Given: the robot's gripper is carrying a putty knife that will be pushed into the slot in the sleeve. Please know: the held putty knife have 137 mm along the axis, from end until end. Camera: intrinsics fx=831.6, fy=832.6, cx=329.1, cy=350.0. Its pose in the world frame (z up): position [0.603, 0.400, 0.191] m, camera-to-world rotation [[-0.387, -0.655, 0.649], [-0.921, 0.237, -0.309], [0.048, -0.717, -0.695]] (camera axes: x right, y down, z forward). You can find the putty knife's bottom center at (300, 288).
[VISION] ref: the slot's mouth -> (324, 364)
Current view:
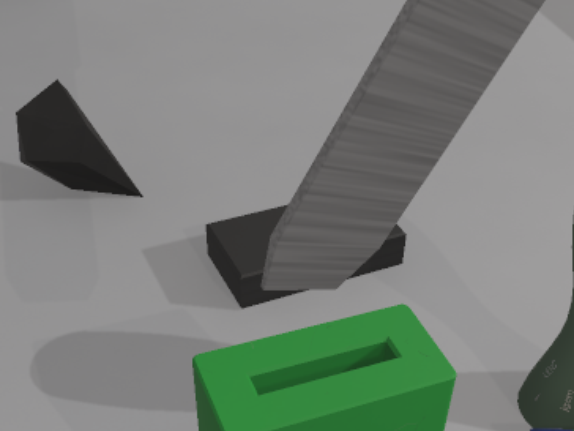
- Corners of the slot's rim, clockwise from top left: (249, 374), (386, 338), (397, 355), (258, 392)
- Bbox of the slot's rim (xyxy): [249, 338, 397, 392]
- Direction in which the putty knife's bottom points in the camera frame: [-0.49, 0.72, 0.50]
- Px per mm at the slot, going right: 6.6
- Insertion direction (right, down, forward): [-0.05, 0.72, 0.70]
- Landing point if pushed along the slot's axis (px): (297, 372)
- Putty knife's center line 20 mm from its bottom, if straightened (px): (304, 159)

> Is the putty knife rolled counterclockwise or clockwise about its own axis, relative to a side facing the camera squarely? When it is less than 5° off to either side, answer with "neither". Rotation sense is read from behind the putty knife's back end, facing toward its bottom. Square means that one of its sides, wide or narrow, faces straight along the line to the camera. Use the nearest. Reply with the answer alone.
Clockwise

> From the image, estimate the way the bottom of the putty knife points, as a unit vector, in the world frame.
[0.04, 0.47, -0.88]

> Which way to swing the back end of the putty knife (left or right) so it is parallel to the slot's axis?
Left

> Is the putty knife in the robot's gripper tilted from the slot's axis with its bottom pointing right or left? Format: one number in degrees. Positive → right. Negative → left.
-26.4

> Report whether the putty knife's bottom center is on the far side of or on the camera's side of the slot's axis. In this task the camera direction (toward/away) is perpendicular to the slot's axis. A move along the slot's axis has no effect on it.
Camera's side

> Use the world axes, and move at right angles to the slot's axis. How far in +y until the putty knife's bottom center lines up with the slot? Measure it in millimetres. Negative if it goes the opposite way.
-4.5

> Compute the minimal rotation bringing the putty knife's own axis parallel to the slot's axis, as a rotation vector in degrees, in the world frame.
[-28, 3, 0]

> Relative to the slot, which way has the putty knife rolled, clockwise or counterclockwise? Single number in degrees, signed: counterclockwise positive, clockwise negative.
+15.2

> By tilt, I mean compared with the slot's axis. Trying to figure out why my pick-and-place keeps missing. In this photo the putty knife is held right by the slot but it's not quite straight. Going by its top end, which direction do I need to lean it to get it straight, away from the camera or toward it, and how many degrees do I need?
Toward the camera, 9.5°

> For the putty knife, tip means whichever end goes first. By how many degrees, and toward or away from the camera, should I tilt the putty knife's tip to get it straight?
9.5 degrees, away from the camera.
